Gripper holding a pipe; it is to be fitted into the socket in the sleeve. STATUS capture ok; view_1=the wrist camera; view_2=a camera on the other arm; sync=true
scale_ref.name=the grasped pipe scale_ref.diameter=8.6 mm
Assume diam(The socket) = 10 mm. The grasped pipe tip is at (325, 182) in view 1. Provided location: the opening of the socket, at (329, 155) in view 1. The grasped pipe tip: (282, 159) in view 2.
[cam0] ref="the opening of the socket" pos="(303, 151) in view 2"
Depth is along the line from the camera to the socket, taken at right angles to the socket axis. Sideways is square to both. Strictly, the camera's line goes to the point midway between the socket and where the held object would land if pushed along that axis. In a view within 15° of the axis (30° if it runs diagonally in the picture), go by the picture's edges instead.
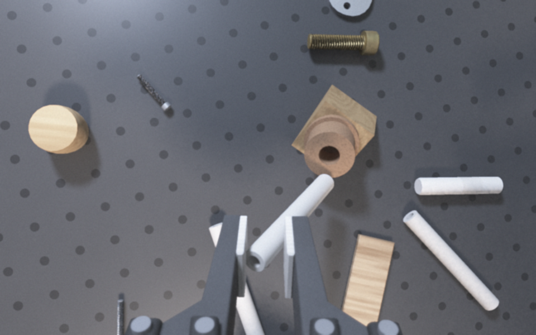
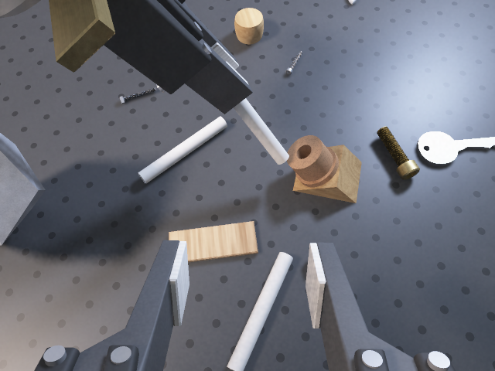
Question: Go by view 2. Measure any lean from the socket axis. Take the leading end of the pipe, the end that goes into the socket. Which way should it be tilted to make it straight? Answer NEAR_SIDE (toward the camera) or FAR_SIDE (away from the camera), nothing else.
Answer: FAR_SIDE
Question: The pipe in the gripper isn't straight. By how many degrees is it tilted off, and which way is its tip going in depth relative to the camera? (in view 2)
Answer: 16°, tip toward the camera
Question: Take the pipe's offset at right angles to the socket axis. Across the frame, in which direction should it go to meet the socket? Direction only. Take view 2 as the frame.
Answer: right
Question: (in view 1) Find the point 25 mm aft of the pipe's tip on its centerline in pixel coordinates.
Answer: (304, 205)
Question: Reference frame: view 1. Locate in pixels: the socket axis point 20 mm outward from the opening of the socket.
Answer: (326, 174)
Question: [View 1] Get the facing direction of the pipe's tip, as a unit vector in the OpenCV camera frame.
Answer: [0.48, -0.36, 0.80]
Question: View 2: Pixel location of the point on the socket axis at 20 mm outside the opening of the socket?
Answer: (287, 132)
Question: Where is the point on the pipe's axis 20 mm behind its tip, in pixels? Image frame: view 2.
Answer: (264, 135)
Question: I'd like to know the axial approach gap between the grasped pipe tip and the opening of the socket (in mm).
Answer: 4.0
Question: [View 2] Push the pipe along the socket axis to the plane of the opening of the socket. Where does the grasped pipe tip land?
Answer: (286, 162)
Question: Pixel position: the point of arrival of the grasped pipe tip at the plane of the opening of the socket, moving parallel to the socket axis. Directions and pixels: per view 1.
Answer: (325, 178)
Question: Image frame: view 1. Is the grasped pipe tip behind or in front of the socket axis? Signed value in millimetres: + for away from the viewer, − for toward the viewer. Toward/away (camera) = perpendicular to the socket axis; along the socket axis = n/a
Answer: 12.6
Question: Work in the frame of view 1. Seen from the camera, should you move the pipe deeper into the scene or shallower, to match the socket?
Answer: Shallower
